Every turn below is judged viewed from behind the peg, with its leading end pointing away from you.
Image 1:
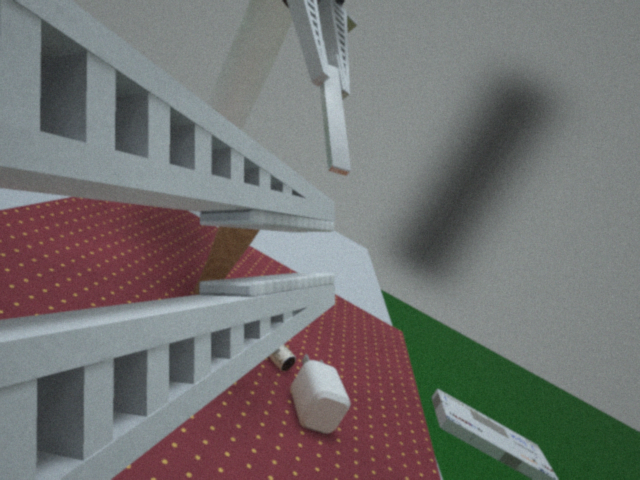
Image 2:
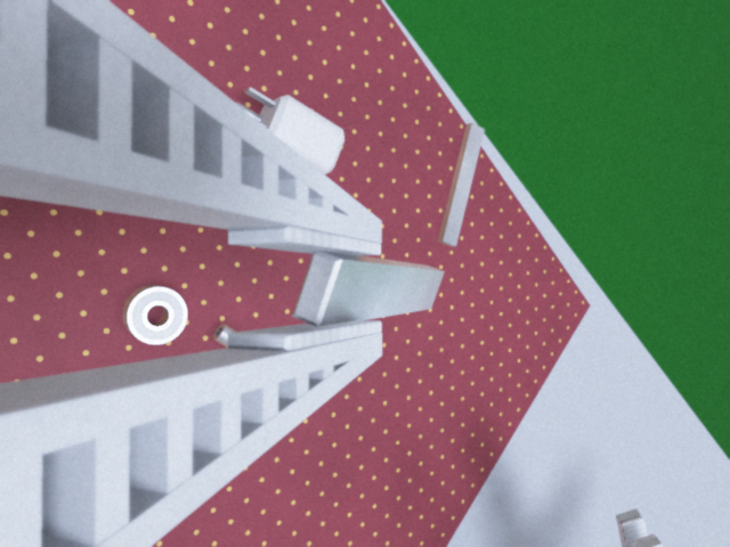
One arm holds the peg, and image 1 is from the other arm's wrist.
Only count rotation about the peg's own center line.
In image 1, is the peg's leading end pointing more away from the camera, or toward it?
toward

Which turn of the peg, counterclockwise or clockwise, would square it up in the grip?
counterclockwise
